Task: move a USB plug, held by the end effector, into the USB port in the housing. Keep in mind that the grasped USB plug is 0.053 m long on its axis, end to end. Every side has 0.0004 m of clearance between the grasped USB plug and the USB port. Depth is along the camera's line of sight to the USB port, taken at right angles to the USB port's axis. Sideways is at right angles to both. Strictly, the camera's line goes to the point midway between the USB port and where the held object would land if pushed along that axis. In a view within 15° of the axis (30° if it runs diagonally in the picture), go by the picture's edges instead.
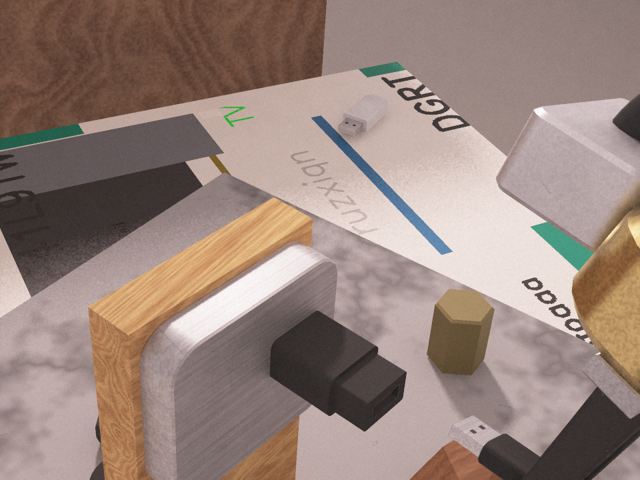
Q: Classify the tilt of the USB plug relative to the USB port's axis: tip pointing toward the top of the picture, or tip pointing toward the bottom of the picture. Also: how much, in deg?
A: up, 3 degrees
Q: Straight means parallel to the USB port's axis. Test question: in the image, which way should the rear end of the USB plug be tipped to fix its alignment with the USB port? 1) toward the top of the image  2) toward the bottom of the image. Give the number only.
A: 1
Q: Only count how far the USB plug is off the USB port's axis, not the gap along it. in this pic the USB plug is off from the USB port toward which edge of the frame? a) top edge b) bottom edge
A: a
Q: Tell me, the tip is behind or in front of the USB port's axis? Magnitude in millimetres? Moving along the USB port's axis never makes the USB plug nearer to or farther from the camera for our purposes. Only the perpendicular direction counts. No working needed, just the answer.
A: behind, 9 mm
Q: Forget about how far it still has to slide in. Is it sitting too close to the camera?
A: No
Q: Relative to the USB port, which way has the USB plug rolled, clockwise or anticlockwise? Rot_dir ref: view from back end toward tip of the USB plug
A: clockwise
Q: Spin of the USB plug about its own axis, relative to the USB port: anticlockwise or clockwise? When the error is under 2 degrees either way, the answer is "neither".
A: clockwise
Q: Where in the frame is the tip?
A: (460, 425)
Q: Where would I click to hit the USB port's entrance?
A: (385, 401)
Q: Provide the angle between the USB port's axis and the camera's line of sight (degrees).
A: 68 degrees
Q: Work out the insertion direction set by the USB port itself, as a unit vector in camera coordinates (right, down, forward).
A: [-0.76, -0.43, 0.49]
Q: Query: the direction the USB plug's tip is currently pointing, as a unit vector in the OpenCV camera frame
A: [-0.72, -0.46, 0.52]
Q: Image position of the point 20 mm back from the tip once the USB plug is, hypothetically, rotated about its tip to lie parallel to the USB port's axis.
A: (515, 459)
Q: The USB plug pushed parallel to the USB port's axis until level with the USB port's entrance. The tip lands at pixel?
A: (405, 390)
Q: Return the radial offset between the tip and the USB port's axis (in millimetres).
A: 11 mm
